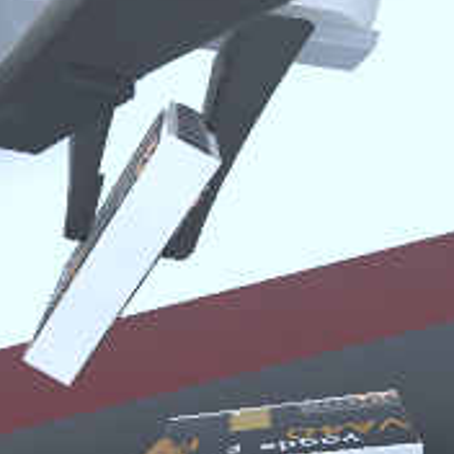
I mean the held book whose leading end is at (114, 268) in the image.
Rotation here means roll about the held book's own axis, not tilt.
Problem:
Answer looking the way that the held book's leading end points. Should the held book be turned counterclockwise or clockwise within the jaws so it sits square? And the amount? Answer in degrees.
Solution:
clockwise, 17°
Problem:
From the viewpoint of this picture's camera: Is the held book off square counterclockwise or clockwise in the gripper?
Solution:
clockwise
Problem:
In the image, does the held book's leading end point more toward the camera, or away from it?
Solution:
toward
